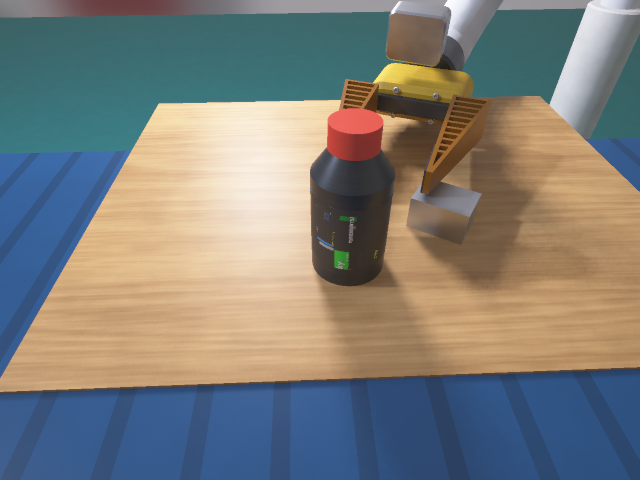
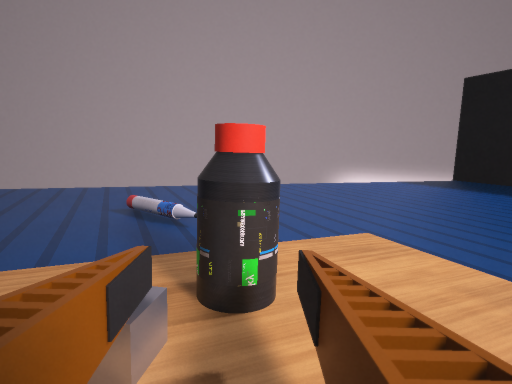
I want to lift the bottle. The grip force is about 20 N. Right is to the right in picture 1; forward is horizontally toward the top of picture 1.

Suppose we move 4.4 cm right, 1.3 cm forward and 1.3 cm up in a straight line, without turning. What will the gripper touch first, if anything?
Nothing
